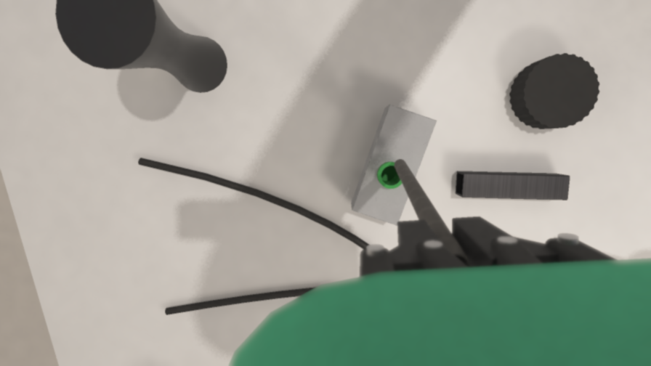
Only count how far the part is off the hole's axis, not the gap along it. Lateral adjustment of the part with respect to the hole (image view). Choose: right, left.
Left
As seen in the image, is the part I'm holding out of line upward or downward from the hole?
upward
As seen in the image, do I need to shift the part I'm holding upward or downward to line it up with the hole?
downward
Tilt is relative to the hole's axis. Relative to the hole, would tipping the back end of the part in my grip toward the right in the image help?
Yes
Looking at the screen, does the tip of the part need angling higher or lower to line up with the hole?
Lower
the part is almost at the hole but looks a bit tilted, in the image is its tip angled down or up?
its tip is angled up.
